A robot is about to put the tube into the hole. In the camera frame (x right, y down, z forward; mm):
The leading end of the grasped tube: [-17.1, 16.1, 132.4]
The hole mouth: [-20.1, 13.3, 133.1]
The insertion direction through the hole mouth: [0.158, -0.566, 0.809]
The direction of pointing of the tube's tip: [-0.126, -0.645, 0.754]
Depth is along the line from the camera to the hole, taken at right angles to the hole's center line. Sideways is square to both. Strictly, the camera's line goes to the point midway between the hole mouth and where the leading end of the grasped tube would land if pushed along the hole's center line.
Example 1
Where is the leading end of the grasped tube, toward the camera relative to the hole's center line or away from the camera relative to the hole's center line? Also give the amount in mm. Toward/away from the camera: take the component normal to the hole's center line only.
away, 1 mm
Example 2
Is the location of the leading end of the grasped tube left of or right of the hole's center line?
right
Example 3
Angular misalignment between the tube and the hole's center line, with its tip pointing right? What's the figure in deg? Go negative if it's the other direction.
-17
